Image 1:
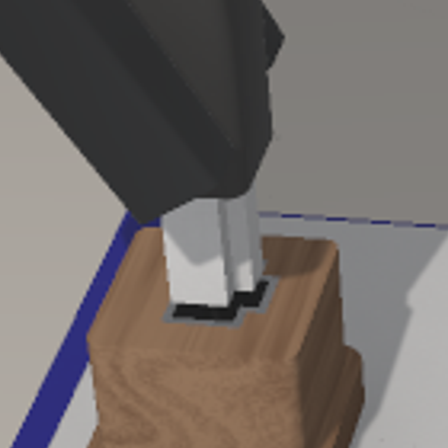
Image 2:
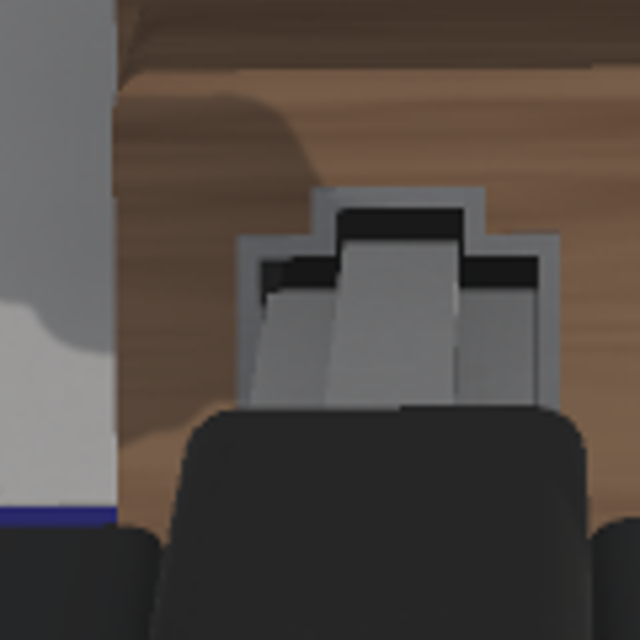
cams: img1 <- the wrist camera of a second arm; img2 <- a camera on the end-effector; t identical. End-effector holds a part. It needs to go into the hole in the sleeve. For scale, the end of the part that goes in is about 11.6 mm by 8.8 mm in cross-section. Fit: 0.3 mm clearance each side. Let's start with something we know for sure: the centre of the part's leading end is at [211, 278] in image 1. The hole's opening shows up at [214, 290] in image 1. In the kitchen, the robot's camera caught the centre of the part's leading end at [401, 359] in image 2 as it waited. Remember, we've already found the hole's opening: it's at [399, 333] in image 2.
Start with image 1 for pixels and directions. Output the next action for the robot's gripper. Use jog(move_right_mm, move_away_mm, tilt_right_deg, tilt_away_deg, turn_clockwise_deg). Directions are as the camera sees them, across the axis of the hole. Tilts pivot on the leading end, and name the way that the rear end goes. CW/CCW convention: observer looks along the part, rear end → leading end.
jog(0.2, 0.1, 0, 0, 0)
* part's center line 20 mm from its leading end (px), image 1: [195, 122]
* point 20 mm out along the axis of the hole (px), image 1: [199, 136]
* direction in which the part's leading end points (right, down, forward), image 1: [0.02, 0.74, 0.67]
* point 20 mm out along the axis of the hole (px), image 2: [377, 617]
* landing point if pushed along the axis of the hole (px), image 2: [403, 337]
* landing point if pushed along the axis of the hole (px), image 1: [213, 291]
